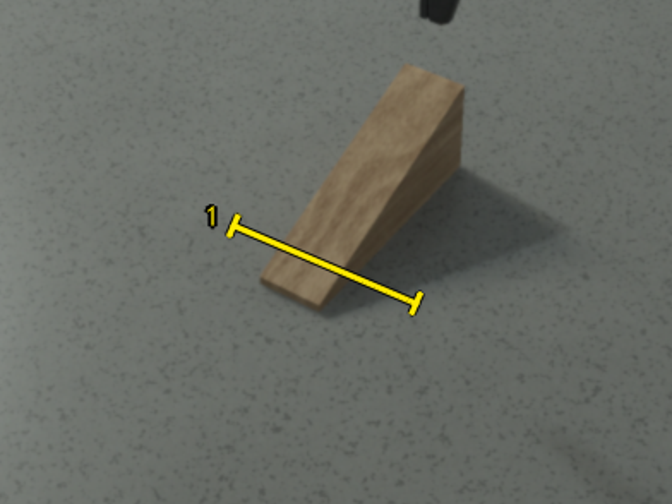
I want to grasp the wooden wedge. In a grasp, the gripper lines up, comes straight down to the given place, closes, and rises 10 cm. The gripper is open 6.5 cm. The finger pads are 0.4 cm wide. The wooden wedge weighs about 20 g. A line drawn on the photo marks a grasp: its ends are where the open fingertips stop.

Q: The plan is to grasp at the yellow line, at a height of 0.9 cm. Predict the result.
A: A finger catches its edge, and pushes it aside.
